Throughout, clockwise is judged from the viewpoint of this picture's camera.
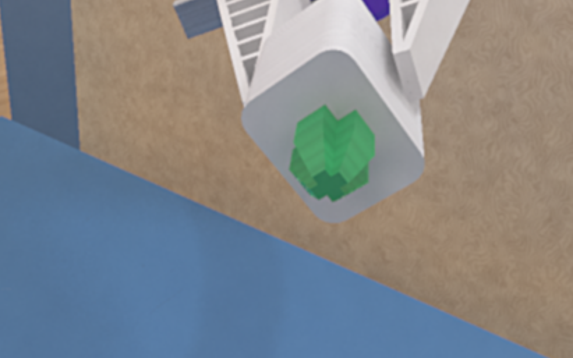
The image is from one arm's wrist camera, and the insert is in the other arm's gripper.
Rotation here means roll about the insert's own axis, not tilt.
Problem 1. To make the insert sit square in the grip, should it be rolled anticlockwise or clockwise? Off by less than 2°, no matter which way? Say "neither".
clockwise
